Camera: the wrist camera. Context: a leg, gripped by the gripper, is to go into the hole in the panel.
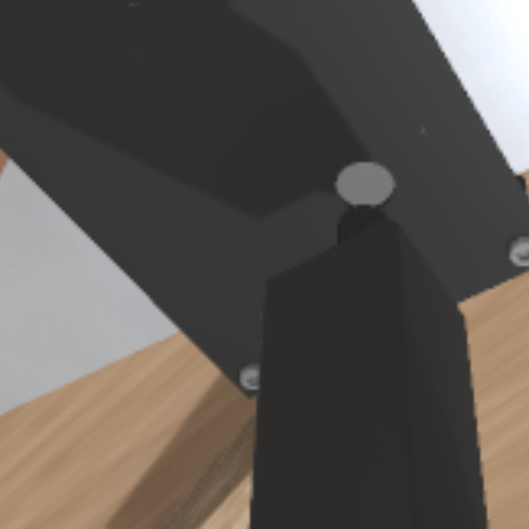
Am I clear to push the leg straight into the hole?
Yes. It's lined up and straight, so push it straight in.
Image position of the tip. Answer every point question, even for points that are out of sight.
(364,225)
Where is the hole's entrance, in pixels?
(365,187)
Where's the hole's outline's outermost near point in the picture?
(364,161)
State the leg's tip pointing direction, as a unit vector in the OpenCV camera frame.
[-0.04, -0.77, 0.63]
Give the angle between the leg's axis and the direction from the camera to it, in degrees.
36 degrees
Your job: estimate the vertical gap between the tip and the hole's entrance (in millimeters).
11.3 mm
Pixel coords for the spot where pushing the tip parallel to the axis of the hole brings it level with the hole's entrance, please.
(363,188)
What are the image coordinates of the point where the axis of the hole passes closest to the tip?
(365,224)
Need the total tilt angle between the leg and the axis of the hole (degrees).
1 degree
